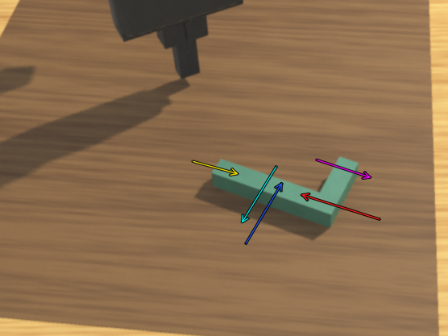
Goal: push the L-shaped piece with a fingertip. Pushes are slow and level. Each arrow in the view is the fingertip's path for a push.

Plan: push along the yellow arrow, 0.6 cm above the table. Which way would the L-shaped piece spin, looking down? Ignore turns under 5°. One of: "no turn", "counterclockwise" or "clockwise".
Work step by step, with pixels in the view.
The push goes from (192, 161) to (237, 173).
In the view, it goes mostly right.
The center of mass is at (293, 190).
The push's line passes through the center of mass.
Pushing right, through the center of mass, slides it with almost no turn.
Answer: no turn
